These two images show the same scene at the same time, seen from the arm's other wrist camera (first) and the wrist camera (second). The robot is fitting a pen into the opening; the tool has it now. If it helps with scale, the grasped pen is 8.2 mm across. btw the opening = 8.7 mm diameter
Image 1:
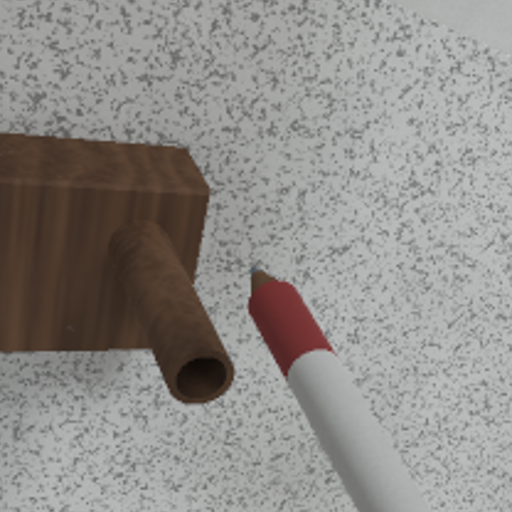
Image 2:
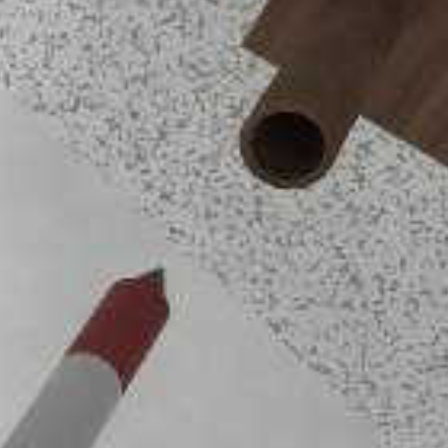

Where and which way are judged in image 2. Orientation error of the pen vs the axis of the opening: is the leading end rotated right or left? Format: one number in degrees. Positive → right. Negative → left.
0

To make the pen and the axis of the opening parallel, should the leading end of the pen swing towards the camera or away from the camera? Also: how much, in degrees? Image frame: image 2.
0°

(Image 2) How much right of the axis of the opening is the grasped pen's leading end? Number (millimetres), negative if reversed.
-5.1

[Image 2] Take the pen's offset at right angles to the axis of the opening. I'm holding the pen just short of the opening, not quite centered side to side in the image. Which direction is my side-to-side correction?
Rightward.

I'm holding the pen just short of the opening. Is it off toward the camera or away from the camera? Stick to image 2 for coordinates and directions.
It's off away from the camera.
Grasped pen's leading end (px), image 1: x=253, y=268
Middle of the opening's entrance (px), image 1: x=201, y=377
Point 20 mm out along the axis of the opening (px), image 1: x=236, y=452
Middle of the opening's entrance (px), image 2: x=287, y=145
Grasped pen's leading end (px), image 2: x=161, y=269
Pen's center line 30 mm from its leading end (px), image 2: x=83, y=390
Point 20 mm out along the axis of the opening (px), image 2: x=243, y=219
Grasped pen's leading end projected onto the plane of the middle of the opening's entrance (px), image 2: x=165, y=263
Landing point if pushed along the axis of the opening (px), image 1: x=250, y=263
